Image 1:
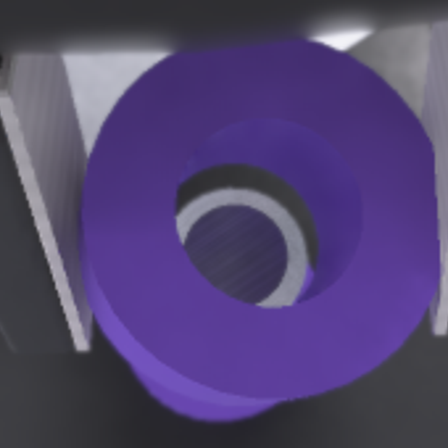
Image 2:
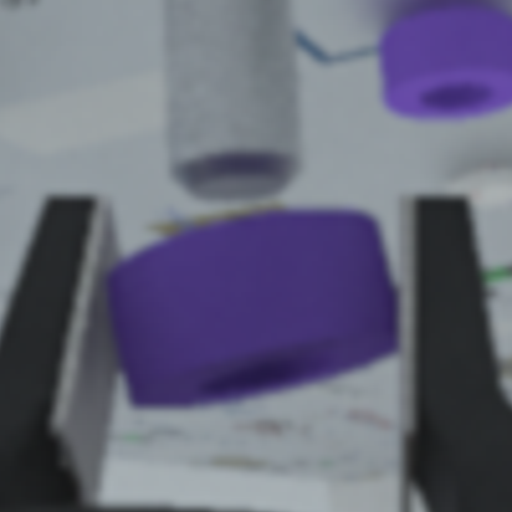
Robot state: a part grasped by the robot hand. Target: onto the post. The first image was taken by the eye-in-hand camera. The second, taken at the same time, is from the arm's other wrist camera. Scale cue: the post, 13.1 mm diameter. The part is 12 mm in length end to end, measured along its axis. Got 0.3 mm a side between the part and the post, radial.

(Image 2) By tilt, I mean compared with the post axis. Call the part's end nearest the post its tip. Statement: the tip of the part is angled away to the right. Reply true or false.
false

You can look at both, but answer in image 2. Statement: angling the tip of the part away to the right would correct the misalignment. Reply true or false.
true
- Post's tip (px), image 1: [235, 256]
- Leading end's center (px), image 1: [238, 244]
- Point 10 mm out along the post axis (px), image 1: [240, 233]
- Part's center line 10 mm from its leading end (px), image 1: [264, 217]
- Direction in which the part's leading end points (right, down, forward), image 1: [-0.14, 0.10, 0.98]
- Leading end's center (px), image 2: [242, 253]
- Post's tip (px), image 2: [238, 189]
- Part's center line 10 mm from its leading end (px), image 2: [264, 355]
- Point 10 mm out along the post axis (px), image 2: [244, 292]
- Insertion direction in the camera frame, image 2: [-0.09, -0.97, 0.24]
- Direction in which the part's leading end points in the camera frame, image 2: [-0.24, -0.94, 0.23]
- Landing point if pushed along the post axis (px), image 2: [238, 190]
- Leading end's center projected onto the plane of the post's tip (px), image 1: [234, 257]

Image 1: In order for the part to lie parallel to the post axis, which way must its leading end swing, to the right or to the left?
Right

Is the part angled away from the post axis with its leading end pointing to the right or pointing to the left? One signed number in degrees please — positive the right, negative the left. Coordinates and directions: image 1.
-9
